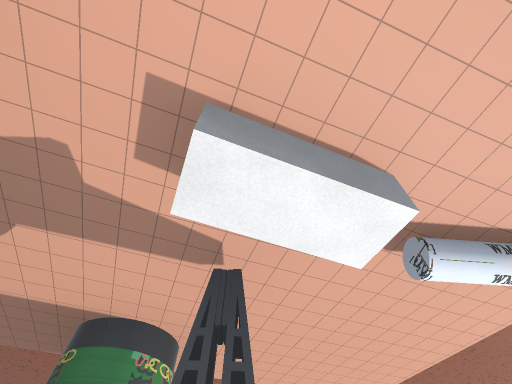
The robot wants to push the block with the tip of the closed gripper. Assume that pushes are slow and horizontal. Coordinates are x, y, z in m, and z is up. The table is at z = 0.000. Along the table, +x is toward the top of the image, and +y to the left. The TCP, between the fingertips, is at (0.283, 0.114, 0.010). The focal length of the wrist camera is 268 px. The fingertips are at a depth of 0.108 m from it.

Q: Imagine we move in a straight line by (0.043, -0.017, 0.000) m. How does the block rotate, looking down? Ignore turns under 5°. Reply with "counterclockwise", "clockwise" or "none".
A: clockwise
